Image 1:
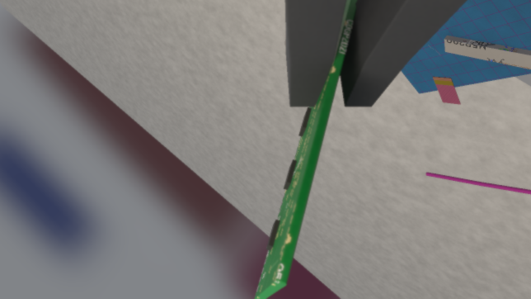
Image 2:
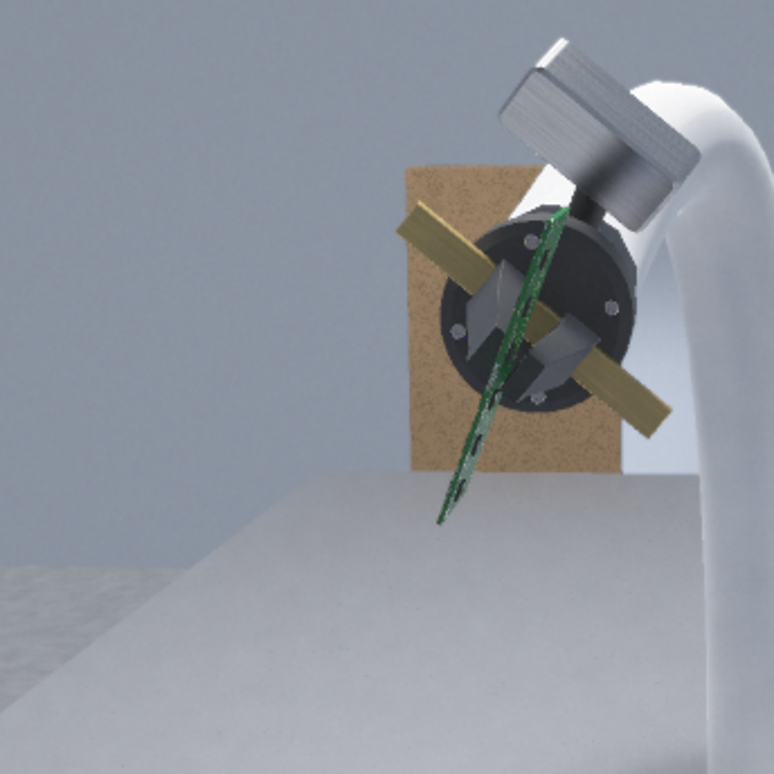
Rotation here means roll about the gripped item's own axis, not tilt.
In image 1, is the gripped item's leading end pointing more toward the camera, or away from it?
Away
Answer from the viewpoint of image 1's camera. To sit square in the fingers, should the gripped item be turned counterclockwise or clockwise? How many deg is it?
19° counterclockwise
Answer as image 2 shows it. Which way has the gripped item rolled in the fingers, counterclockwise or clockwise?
Counterclockwise
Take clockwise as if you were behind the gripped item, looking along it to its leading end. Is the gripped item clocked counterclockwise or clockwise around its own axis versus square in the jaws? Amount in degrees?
19° clockwise
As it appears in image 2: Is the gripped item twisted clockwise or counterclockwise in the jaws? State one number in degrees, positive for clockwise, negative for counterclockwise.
-19
